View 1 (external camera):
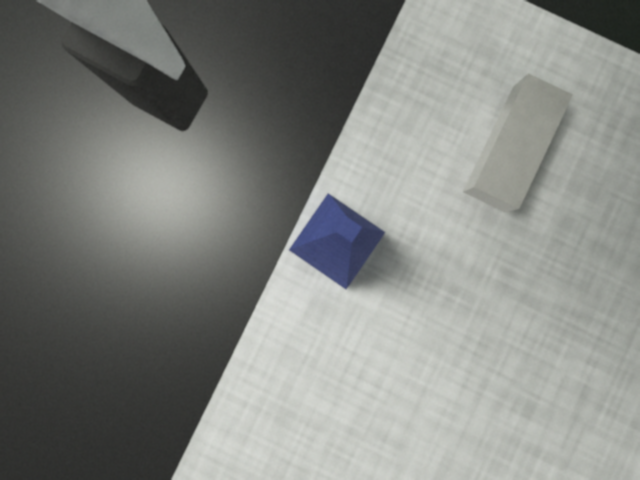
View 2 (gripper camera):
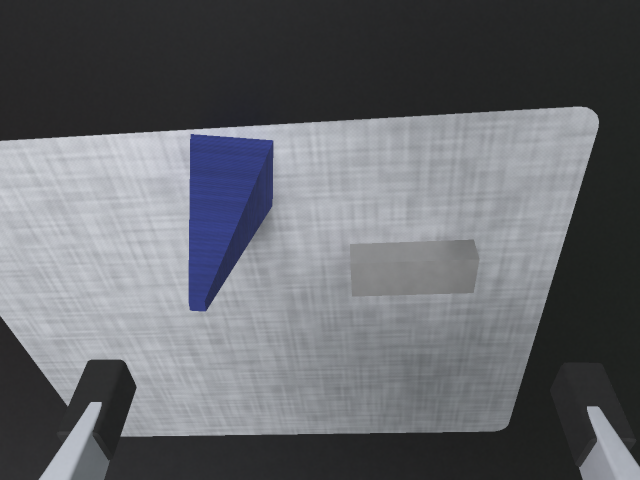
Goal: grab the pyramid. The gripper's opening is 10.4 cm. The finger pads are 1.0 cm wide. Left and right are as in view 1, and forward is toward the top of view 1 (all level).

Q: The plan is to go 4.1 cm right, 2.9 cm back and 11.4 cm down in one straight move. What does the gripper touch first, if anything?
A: The pyramid
